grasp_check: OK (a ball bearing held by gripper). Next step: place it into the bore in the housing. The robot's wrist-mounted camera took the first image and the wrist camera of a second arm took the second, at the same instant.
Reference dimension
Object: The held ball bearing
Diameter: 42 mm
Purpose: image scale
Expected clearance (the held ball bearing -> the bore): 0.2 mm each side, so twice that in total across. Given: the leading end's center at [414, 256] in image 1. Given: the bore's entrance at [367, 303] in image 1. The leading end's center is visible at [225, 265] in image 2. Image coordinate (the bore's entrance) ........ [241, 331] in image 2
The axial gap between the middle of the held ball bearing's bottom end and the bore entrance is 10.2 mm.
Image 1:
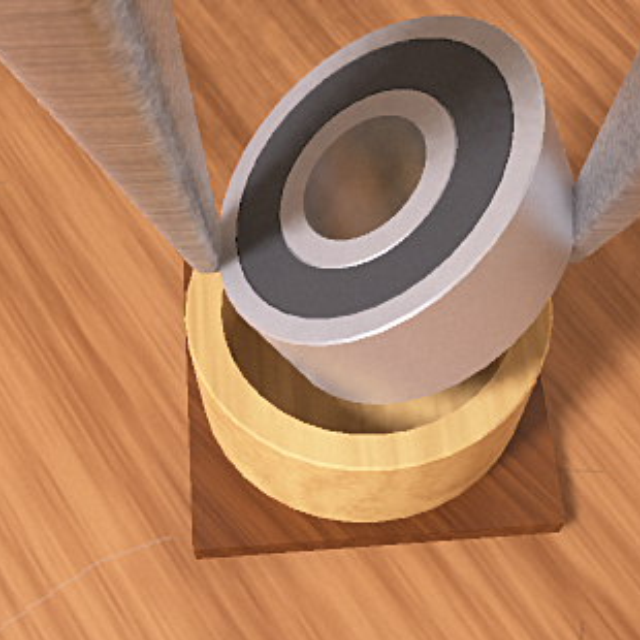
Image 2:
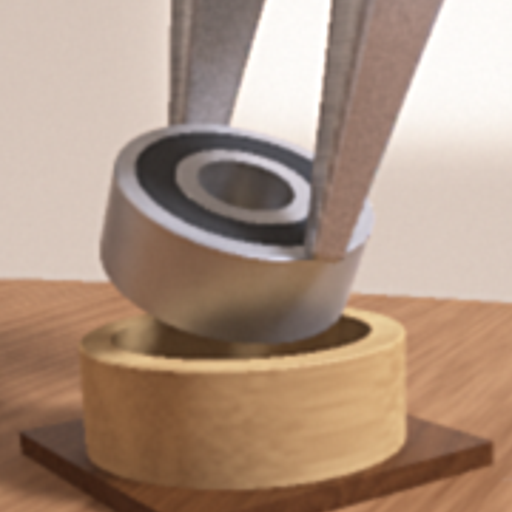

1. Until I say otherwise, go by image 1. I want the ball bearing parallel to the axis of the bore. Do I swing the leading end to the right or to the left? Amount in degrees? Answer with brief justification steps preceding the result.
Leading end at [414, 256]
10 mm back along its center line: [382, 208]
If it were straight, that would be at [422, 197]
The difference has a component of 38.8 px to the left
At about 8.26 px/mm, that's 38.8 / 8.26 = 4.7 mm
Its back end leans asin(4.7 / 10) = 28° that way, so its leading end points to the right
=> 28 degrees left
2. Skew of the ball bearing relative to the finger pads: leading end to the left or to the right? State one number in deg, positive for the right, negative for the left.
28
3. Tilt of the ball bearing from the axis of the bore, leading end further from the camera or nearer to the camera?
Further
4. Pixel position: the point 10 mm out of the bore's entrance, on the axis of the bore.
[371, 255]
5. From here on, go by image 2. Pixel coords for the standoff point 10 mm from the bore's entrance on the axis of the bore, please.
[239, 270]
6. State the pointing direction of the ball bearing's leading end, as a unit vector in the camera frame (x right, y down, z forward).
[-0.26, 0.74, 0.61]
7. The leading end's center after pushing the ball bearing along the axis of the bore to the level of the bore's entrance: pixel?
[227, 325]
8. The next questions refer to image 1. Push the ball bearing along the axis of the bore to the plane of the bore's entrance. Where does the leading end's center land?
[406, 305]
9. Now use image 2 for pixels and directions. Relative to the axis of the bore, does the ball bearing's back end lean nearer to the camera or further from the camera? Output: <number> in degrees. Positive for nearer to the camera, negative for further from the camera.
25
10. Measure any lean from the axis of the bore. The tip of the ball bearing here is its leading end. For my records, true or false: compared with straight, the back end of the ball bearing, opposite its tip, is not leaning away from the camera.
True
